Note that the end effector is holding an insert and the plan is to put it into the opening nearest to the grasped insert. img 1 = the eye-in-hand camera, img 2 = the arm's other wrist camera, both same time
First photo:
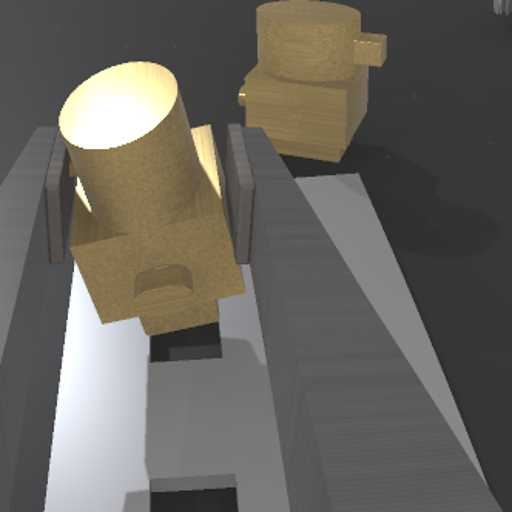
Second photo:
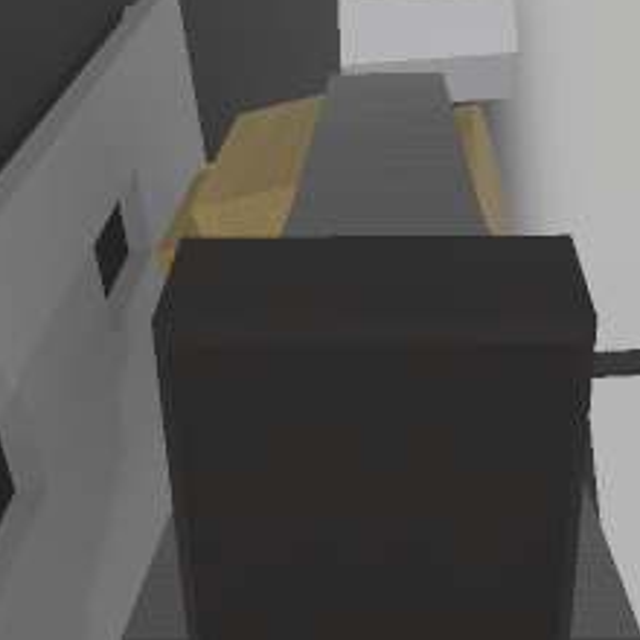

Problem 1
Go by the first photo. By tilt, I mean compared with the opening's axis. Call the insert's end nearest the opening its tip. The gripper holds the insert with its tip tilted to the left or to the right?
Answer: The tip is tilted to the right.
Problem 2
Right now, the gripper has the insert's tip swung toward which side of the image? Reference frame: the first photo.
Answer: Right
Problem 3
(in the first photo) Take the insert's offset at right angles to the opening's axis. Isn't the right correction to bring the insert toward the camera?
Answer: No
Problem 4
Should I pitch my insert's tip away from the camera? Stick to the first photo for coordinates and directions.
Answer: No.
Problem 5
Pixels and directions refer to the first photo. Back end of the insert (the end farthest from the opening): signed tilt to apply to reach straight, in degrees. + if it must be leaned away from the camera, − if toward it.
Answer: 3°
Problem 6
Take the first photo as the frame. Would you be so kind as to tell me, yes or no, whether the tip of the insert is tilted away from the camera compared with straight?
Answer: Yes
